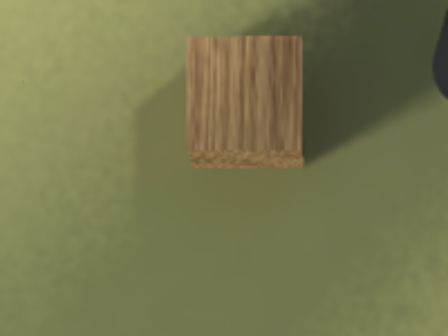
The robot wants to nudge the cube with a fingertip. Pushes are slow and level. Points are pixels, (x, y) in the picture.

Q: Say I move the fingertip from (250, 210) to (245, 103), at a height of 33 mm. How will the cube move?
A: It slides along with almost no turn.
